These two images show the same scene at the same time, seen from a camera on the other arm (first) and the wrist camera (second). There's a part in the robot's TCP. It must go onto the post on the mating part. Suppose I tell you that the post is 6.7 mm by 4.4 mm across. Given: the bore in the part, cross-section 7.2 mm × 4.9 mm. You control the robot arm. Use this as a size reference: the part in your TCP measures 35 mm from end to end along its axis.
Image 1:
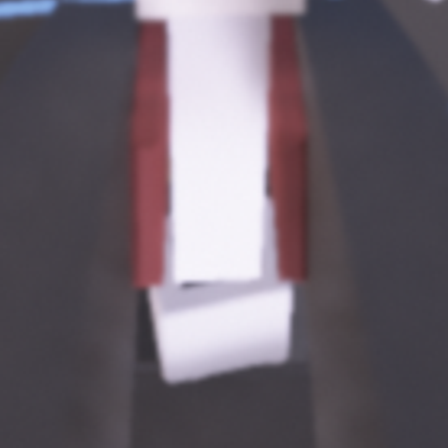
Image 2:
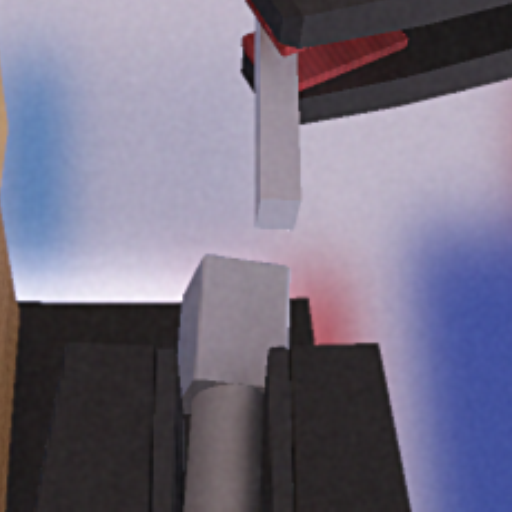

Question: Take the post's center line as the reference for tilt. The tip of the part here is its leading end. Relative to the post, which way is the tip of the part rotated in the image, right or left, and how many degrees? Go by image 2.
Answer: Right, 2 degrees
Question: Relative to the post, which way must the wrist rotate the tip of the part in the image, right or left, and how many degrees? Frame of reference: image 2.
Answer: Left, 2 degrees
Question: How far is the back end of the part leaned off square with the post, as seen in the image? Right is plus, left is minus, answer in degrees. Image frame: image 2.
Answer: -2°
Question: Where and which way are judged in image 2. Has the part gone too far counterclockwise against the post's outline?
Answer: No
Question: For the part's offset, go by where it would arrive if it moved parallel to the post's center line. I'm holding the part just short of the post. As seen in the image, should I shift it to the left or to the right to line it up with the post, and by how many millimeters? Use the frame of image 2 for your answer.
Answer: To the right, 4.6 mm
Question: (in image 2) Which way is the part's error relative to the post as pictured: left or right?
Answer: Left
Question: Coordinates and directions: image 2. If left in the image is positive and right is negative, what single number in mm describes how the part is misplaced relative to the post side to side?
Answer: +4.6 mm
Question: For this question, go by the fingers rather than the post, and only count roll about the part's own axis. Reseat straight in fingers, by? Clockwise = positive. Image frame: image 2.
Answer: -13°
